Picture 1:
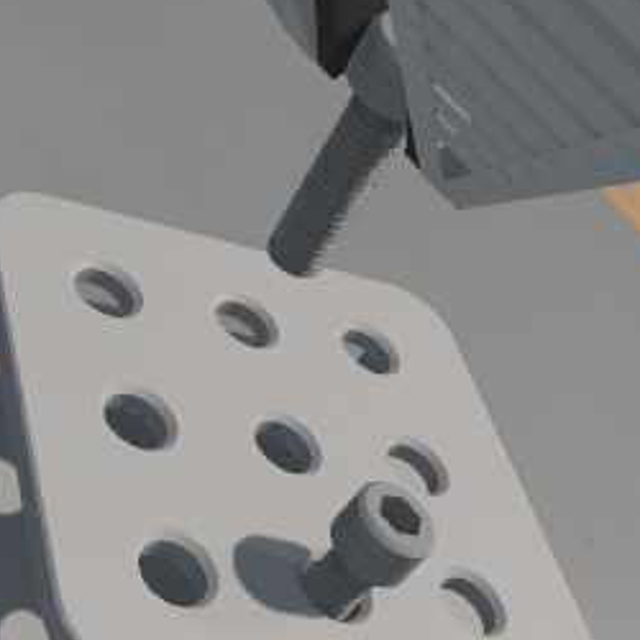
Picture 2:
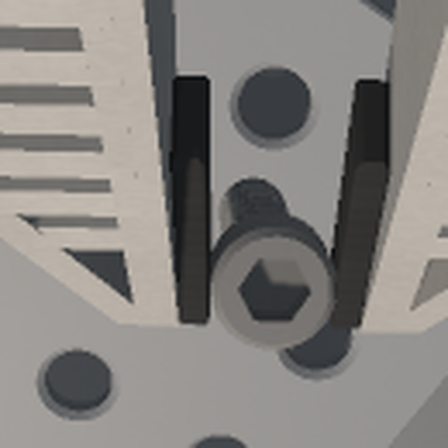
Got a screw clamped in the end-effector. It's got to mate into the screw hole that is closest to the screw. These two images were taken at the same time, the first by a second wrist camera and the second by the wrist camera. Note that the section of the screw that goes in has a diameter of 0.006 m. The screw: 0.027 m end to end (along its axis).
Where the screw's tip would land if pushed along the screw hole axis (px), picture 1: x=161, y=432
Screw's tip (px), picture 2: x=252, y=210
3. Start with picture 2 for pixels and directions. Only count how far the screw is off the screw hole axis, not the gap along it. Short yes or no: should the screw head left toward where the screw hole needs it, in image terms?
No
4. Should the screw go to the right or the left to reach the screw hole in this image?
The right
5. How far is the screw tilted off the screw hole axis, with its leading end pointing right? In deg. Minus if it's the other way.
-3
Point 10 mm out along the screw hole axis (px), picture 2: x=277, y=137
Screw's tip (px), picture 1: x=293, y=257
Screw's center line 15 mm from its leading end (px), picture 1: x=361, y=143
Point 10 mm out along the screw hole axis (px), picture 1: x=185, y=354
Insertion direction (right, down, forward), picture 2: [0.02, -0.48, 0.87]
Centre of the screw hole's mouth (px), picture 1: x=139, y=416
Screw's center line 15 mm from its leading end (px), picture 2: x=263, y=251
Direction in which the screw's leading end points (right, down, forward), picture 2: [-0.02, -0.35, 0.94]
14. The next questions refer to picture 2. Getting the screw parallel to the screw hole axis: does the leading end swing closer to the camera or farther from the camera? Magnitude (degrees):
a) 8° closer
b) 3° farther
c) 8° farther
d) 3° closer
a
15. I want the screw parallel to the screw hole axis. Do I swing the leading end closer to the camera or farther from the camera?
Closer
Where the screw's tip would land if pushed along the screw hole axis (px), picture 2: x=248, y=115
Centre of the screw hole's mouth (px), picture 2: x=275, y=106
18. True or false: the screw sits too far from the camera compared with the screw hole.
True
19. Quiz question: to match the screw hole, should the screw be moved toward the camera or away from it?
Toward it
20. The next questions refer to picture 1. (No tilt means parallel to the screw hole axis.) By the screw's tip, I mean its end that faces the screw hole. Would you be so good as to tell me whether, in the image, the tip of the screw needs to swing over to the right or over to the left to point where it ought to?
It needs to swing 5° over to the left.
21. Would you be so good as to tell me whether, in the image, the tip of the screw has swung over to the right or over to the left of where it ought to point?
It has swung 5° over to the right.
